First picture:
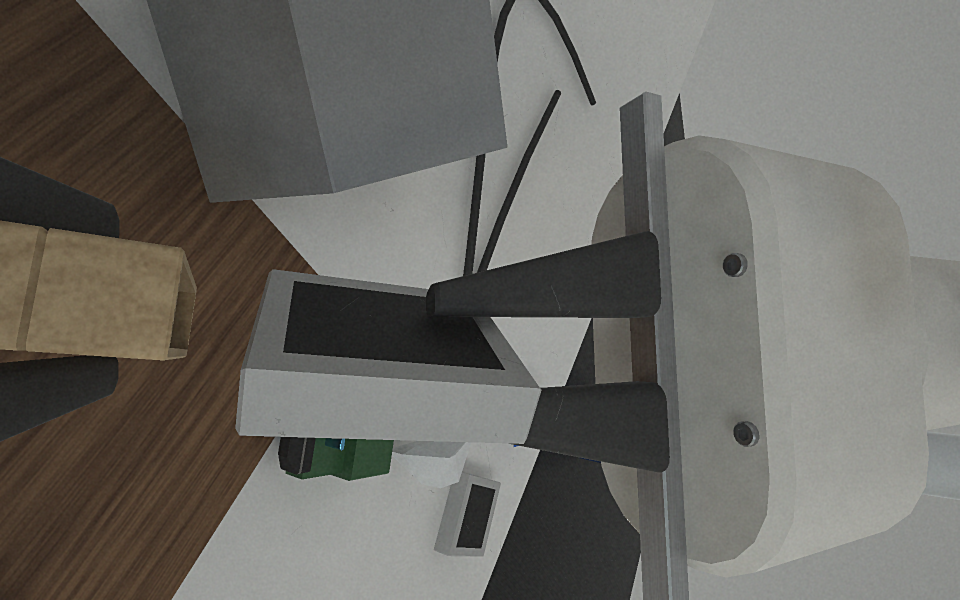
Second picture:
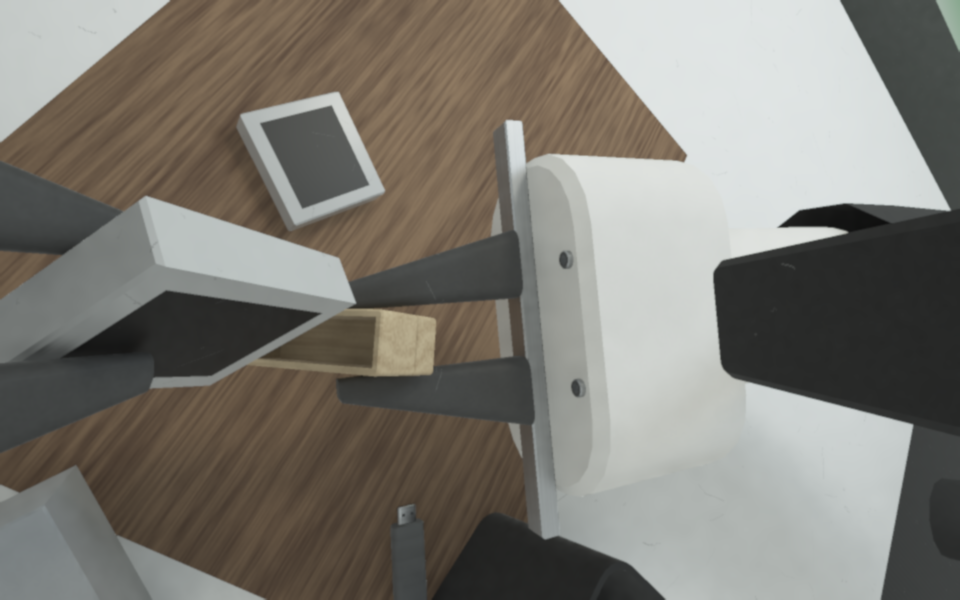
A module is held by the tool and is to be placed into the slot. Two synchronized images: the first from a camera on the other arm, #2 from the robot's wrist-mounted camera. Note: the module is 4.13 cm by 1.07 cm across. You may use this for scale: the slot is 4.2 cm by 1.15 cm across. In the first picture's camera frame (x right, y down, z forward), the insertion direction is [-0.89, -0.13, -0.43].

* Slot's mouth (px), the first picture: (185, 314)
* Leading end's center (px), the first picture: (255, 336)
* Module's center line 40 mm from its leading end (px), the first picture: (474, 355)
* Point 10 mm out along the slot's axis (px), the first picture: (250, 321)
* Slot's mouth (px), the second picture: (303, 338)
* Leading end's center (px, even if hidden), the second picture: (274, 324)
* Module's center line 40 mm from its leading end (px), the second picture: (84, 305)
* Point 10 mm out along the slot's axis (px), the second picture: (269, 336)
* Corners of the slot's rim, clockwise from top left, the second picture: (244, 313), (376, 316), (372, 368), (239, 357)
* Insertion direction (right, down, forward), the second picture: [0.44, 0.12, 0.89]
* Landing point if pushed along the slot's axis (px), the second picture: (310, 327)
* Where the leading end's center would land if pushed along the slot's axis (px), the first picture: (182, 330)
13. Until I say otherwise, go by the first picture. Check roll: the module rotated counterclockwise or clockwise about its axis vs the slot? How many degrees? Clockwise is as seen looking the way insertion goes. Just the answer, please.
Counterclockwise, 28 degrees
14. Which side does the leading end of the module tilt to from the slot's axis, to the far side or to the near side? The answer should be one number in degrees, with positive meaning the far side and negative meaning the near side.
+7
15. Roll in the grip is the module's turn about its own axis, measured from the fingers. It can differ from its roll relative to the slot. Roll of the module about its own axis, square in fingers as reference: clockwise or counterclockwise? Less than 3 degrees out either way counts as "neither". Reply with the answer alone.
Counterclockwise
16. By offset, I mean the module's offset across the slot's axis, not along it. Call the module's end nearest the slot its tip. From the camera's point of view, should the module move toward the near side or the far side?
Toward the far side.
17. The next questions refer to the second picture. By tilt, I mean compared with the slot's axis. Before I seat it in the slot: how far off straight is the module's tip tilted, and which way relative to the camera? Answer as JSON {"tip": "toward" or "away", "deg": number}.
{"tip": "away", "deg": 7}
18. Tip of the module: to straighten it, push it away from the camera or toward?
Toward
